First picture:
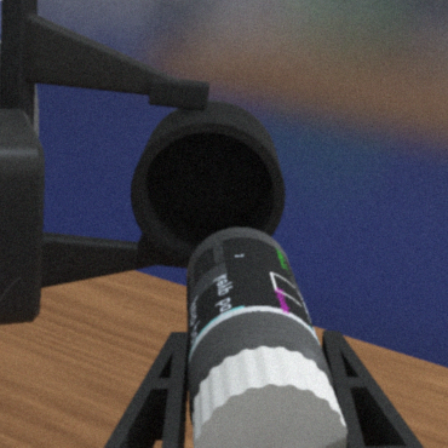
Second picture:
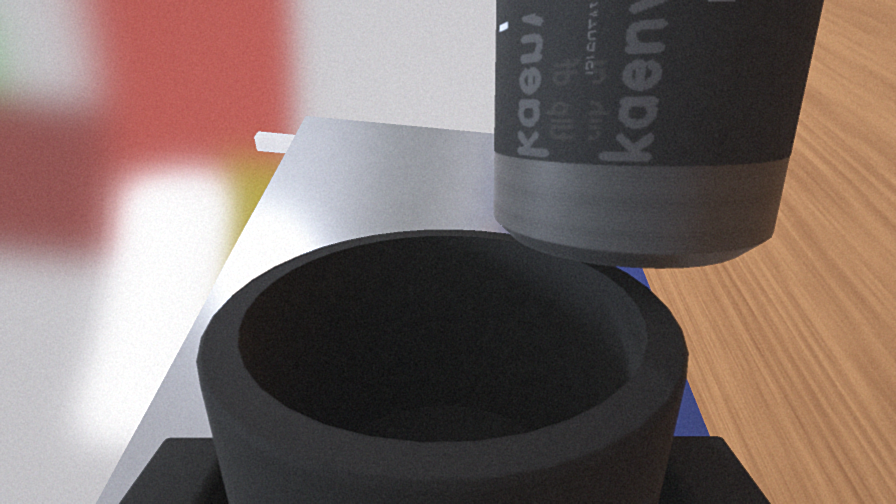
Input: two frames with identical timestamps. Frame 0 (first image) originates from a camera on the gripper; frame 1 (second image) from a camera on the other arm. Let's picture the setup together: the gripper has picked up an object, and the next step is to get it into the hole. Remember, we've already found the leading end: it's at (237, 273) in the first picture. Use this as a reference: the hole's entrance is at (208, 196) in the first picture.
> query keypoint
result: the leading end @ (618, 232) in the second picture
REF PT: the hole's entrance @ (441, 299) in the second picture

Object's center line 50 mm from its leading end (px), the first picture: (257, 374)
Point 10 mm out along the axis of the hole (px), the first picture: (207, 209)
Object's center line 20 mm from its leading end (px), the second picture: (638, 41)
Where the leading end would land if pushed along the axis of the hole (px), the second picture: (614, 257)
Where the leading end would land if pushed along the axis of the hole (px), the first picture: (237, 268)
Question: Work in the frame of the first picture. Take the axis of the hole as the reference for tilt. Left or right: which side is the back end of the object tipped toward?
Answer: Right
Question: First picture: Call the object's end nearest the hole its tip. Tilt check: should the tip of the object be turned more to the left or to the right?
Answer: right
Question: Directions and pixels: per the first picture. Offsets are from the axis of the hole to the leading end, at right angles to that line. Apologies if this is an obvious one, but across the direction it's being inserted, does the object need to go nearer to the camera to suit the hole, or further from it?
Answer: nearer
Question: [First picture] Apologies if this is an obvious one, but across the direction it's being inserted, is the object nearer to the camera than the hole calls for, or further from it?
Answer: further
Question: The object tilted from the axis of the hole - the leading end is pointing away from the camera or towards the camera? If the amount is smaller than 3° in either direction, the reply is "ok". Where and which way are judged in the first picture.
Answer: ok
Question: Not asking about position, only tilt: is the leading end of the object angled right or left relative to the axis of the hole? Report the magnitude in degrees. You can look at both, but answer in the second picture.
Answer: Right, 1°
